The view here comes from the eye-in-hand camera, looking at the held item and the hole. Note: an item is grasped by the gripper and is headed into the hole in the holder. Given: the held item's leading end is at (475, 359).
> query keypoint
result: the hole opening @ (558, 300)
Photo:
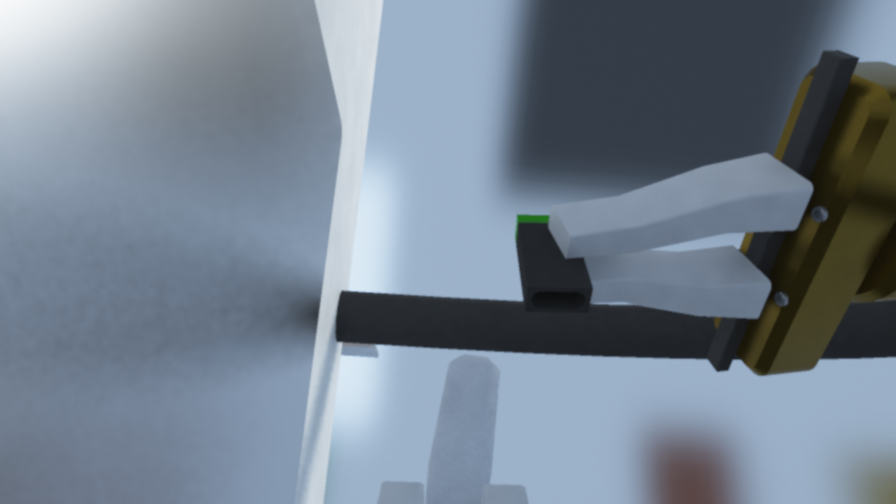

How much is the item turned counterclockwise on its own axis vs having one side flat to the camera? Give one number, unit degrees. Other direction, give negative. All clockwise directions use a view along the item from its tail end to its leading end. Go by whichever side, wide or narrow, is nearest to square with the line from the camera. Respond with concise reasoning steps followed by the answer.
Across its leading end, its midline runs from (460, 357) to (490, 361)
Square to the camera, that would run from (460, 357) to (490, 362)
So it's rolled about 2° counterclockwise
Answer: 2
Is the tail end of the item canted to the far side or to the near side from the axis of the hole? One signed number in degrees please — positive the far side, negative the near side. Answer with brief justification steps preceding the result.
Leading end at (475, 359)
30 mm back along its center line: (463, 441)
If it were straight, that would be at (477, 447)
The difference has a component of 6.3 px to the near side
At about 2.58 px/mm, that's 6.3 / 2.58 = 2.4 mm
Its tail end leans asin(2.4 / 30) = 5° that way, so its leading end points to the far side
Answer: -5
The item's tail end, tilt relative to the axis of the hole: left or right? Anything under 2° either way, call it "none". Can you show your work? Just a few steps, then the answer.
Leading end at (475, 359)
30 mm back along its center line: (463, 441)
If it were straight, that would be at (477, 447)
The difference has a component of 12.1 px left
At about 4.03 px/mm, that's 12.1 / 4.03 = 3.0 mm
Its tail end leans asin(3.0 / 30) = 6° that way, so its leading end points right
Answer: left
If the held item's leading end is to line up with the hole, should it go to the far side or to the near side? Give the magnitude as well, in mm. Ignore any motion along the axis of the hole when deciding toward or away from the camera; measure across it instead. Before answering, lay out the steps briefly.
Leading end at (475, 359), hole at (558, 300)
Gap along the axis ≈ 11.9 mm
Pushed straight in, it lands at (474, 331)
Its miss has a component of 23.4 px to the far side
Scale that way ≈ 2.5 px/mm
Offset = 23.4 / 2.5 = 9.4 mm
Answer: 9.4 mm to the near side
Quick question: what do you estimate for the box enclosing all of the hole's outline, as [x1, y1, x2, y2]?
[531, 291, 585, 308]
